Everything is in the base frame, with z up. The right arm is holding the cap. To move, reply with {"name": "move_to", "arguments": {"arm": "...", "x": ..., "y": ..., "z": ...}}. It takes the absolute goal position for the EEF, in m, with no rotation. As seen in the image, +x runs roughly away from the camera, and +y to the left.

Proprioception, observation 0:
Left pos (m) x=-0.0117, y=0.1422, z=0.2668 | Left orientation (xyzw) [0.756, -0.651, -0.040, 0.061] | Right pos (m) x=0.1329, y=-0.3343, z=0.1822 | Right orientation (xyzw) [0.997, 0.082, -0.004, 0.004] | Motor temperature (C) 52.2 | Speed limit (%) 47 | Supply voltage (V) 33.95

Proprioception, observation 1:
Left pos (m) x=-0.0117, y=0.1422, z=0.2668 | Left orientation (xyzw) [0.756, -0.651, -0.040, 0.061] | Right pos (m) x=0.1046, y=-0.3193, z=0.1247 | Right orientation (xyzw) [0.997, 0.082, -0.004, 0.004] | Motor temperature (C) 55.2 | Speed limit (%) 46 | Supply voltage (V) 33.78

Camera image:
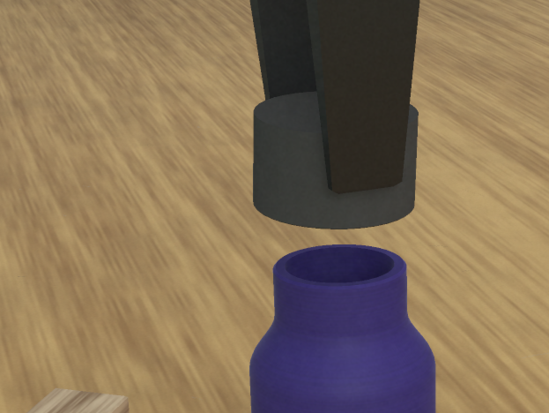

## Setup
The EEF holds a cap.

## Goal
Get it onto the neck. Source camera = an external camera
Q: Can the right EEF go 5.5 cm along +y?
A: {"name": "move_to", "arguments": {"arm": "right", "x": 0.1046, "y": -0.2643, "z": 0.1247}}
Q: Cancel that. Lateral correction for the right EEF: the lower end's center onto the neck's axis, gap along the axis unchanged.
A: {"name": "move_to", "arguments": {"arm": "right", "x": 0.1124, "y": -0.3217, "z": 0.1247}}
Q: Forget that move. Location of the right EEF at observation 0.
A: x=0.1329, y=-0.3343, z=0.1822
